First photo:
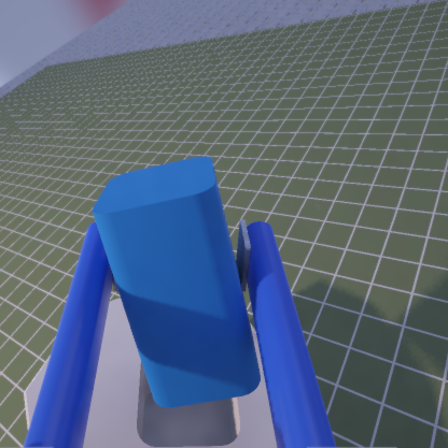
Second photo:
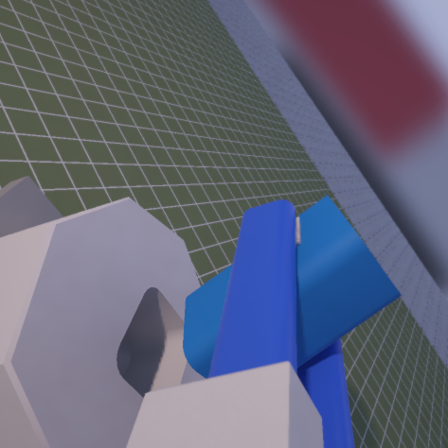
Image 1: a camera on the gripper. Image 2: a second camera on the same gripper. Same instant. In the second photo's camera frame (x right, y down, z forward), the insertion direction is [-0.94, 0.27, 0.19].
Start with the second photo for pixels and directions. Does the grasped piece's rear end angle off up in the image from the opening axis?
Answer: Yes
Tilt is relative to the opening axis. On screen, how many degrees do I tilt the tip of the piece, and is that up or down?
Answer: 21°, up
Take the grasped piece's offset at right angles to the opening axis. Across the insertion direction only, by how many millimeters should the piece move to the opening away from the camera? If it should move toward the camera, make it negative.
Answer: -5.2 mm
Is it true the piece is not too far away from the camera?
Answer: No
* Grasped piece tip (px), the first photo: [205, 359]
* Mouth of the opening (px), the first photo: [187, 391]
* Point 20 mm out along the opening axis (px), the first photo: [188, 364]
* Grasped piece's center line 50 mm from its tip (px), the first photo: [174, 248]
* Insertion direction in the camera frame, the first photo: [0.00, 0.84, 0.53]
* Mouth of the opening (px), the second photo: [159, 347]
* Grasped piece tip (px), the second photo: [216, 346]
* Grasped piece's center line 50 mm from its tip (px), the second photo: [311, 279]
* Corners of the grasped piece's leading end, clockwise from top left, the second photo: [186, 289], [240, 336], [250, 410], [181, 361]
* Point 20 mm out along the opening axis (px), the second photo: [201, 338]
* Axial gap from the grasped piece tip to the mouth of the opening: 23.8 mm
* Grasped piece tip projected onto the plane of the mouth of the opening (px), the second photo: [167, 356]
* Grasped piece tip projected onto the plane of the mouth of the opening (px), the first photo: [203, 391]
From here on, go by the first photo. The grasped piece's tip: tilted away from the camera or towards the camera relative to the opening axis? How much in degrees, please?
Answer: Towards, 16 degrees
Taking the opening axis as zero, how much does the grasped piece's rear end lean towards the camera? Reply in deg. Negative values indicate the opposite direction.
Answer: -16
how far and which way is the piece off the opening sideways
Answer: 6.8 mm right
